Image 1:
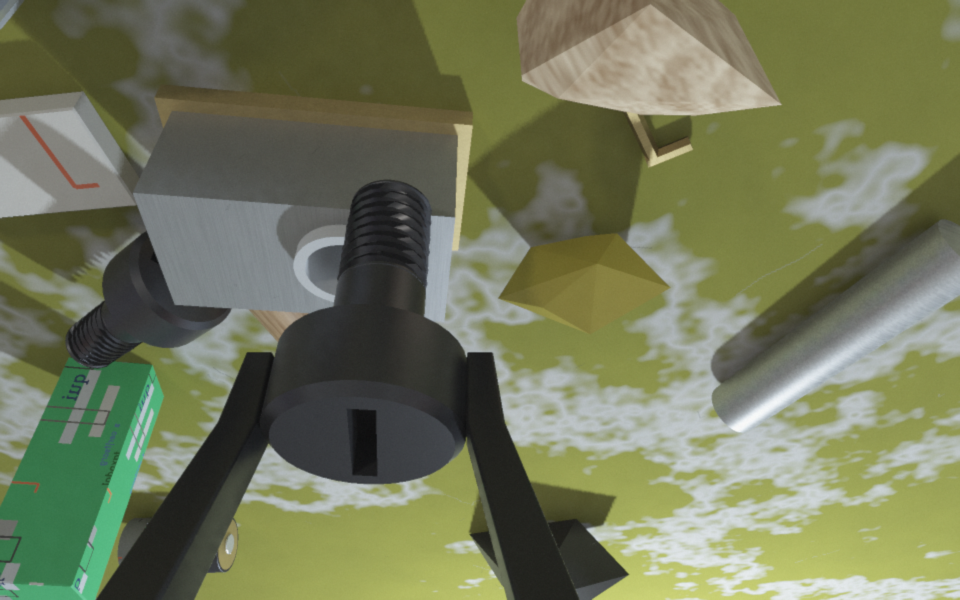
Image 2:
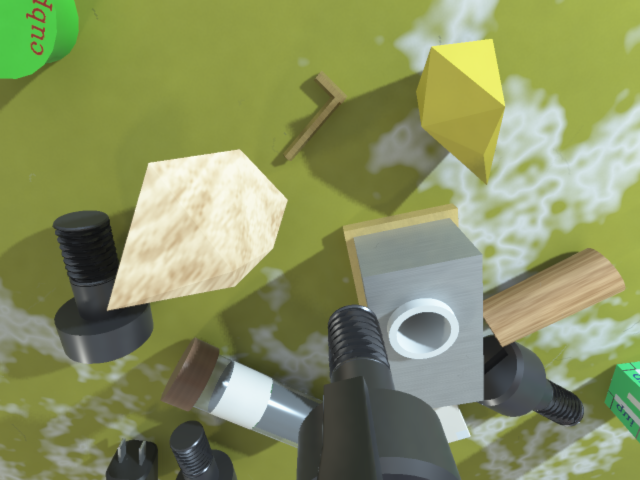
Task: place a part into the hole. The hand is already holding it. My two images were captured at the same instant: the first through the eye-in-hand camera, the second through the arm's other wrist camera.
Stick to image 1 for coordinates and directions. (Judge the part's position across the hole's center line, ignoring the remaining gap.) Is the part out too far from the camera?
No
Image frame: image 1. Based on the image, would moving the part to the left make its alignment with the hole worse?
No
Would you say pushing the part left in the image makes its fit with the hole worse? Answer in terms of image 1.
No
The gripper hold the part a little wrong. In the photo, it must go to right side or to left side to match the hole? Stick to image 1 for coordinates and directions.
Left side
